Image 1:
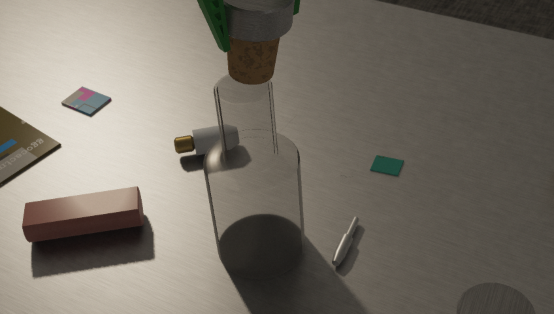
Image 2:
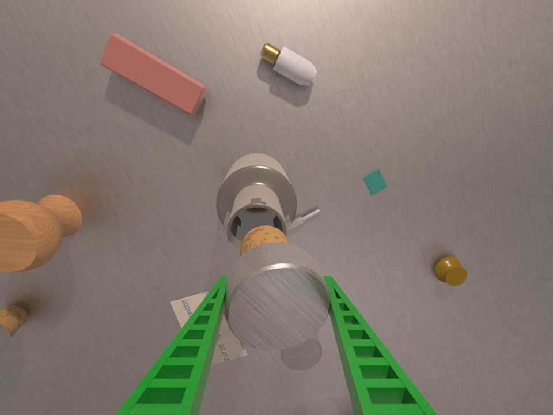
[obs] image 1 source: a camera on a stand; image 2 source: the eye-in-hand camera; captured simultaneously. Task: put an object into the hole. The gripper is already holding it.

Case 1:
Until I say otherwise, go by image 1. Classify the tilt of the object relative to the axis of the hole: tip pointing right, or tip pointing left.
left

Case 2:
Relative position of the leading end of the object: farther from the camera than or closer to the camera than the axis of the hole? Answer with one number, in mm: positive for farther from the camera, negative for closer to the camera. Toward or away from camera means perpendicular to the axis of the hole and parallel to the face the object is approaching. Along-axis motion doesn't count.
-1

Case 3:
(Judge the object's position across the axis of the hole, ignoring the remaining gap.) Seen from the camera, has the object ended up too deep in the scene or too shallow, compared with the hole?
Too shallow
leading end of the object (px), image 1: x=251, y=71
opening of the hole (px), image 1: x=242, y=87
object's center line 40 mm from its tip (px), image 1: x=254, y=2
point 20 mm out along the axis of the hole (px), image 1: x=239, y=55
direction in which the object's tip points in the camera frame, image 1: [-0.07, 0.74, 0.67]
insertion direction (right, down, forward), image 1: [0.07, 0.74, 0.66]
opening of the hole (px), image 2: x=256, y=232
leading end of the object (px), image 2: x=264, y=247
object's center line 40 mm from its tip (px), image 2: x=277, y=299
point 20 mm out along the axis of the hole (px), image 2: x=256, y=248
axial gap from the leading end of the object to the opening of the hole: 10 mm
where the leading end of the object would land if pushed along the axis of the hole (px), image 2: x=263, y=239
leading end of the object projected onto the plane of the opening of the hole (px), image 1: x=252, y=87

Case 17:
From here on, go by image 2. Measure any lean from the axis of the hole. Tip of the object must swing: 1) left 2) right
2

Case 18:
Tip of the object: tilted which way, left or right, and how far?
5° to the left
